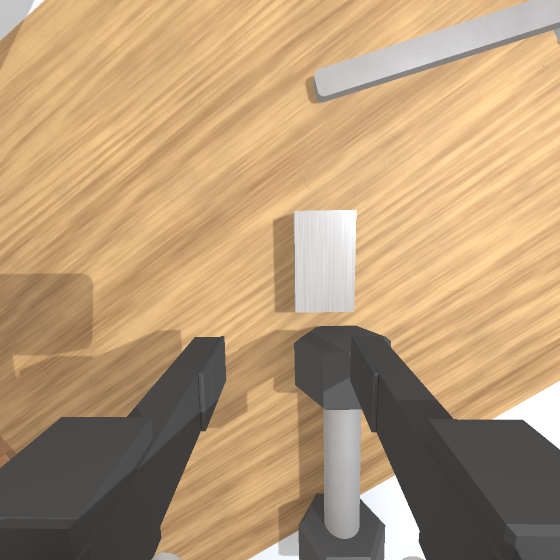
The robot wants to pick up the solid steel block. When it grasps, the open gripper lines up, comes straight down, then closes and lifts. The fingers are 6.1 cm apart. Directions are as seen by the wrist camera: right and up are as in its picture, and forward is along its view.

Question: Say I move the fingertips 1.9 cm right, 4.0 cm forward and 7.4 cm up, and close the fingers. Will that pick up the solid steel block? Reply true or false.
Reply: true
